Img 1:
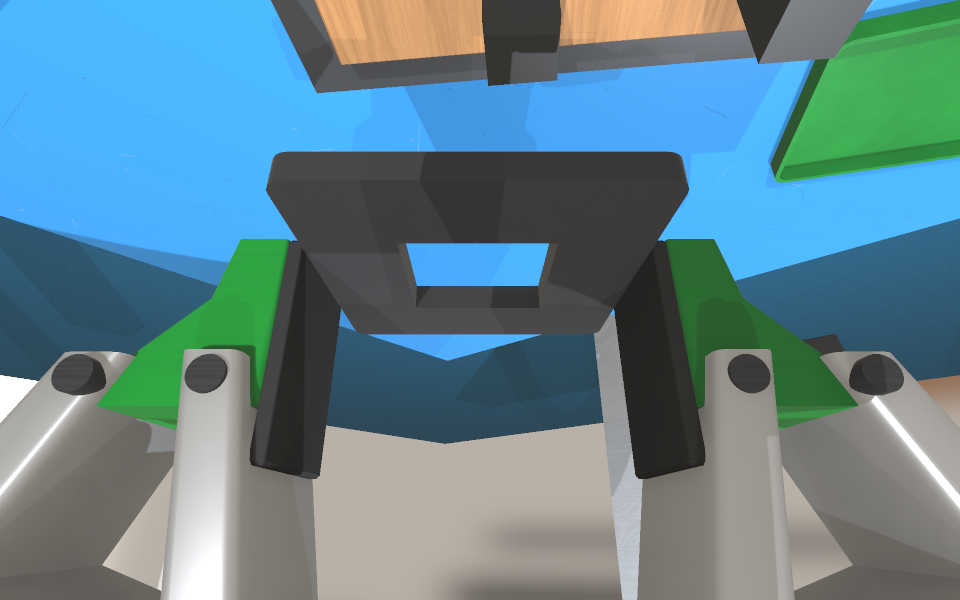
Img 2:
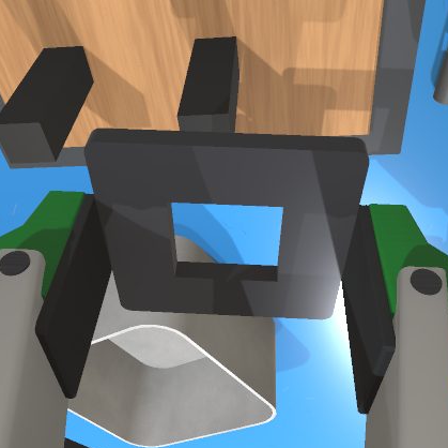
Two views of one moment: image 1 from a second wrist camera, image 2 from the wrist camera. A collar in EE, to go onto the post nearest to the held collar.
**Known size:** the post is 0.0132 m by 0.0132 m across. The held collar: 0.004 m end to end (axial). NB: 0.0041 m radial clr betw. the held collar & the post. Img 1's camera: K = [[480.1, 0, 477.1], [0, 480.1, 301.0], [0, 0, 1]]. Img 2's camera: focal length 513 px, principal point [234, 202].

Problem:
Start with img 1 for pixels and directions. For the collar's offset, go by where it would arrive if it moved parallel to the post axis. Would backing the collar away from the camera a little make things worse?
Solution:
Yes
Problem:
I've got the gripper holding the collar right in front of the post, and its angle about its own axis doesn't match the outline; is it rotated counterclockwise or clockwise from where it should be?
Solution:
It's rotated 5.6° clockwise from where it should be.
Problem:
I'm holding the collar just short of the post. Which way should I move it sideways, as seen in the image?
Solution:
Right.
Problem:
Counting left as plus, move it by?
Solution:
-8.3 mm
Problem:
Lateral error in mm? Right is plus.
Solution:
-8.3 mm
